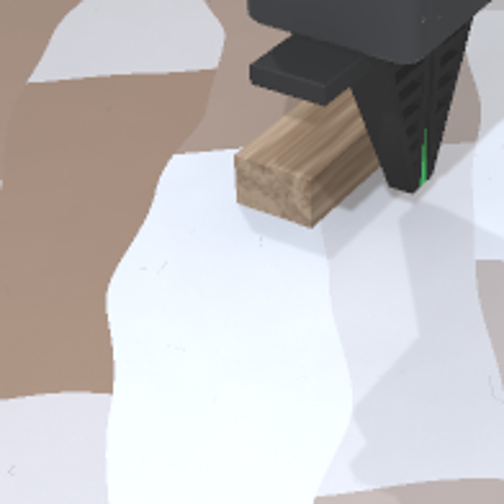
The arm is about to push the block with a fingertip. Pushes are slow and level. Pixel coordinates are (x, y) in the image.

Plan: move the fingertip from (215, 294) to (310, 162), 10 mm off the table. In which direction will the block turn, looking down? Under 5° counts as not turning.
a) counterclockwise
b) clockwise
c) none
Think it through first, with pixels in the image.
In the image, it goes mostly up.
The center of mass is at (322, 149). Projected to the push's height, it's at (322, 144).
The push's line passes through the center of mass.
Pushing up, through the center of mass, slides it with almost no turn.
Answer: c
